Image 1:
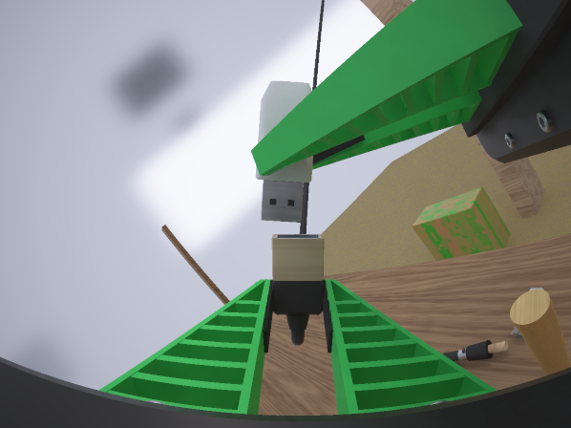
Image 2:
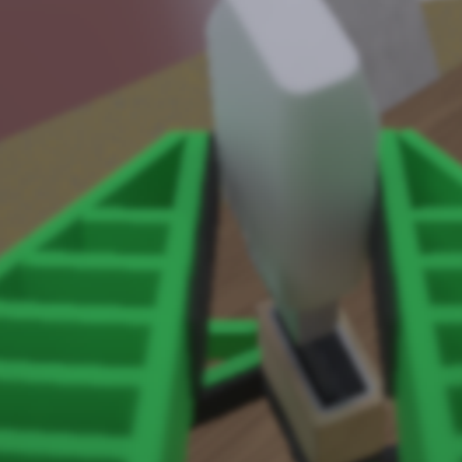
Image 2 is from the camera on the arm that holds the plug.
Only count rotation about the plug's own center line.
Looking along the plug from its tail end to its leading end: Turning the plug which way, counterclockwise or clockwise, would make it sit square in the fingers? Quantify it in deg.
clockwise, 25.1°

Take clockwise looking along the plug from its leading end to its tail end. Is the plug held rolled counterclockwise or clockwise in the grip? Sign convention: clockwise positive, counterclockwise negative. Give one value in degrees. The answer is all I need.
25.1

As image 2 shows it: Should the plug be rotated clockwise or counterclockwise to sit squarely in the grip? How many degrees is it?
clockwise, 25.1°

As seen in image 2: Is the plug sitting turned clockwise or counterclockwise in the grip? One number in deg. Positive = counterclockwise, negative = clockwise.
25.1
